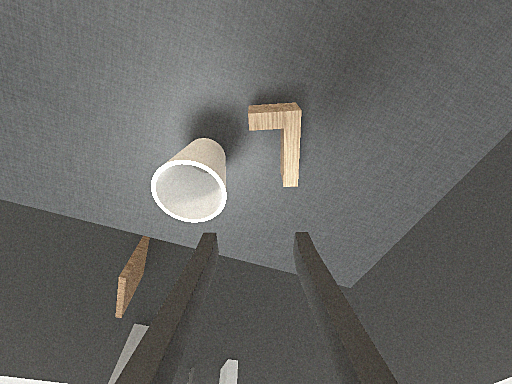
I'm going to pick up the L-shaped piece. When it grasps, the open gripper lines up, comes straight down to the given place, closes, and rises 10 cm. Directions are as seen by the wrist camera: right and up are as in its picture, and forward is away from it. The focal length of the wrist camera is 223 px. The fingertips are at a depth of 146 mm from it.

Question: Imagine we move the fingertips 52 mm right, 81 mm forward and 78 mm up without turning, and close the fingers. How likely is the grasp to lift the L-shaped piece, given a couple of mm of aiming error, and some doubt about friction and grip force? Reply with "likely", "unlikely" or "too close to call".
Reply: too close to call

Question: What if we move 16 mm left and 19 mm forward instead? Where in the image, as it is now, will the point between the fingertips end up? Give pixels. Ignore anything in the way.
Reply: [234, 236]

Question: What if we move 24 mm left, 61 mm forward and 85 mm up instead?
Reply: [229, 136]
